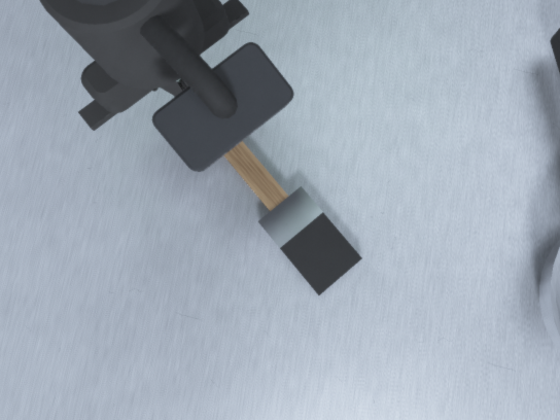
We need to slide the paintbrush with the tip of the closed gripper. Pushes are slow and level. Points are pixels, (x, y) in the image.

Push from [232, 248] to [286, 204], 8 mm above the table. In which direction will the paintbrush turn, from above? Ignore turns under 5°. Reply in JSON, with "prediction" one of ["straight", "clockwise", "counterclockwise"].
{"prediction": "straight"}
